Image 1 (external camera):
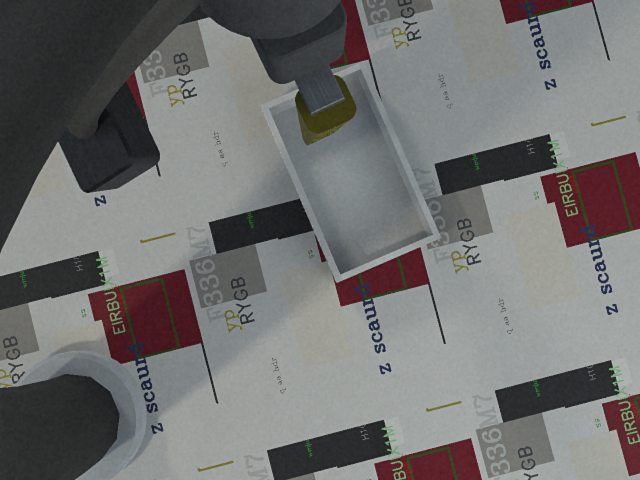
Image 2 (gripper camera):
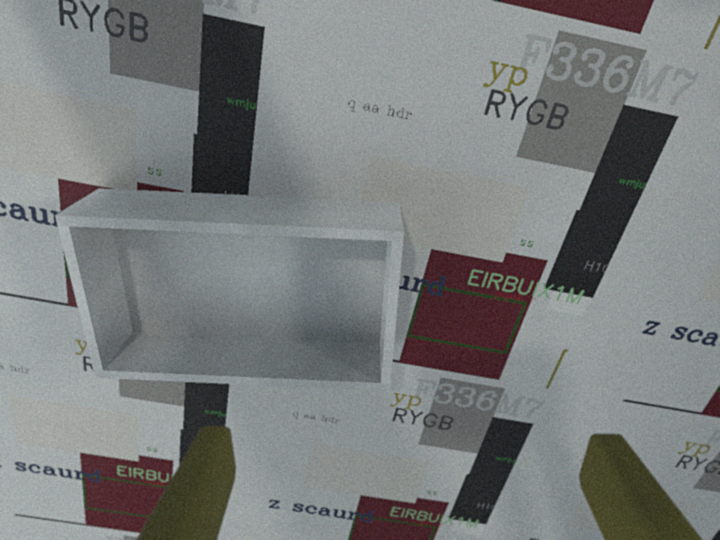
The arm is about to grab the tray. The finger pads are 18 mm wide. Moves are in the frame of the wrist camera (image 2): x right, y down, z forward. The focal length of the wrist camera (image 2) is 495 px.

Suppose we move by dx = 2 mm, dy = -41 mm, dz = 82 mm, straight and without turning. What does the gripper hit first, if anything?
Nothing

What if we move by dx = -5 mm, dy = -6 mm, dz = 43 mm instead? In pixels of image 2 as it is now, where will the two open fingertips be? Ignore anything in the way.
[253, 382] and [506, 386]

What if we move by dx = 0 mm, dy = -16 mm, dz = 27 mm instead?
[257, 356] and [540, 361]

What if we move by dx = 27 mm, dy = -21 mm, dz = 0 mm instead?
[354, 356] and [705, 362]

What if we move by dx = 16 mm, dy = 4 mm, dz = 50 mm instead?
[321, 405] and [563, 410]
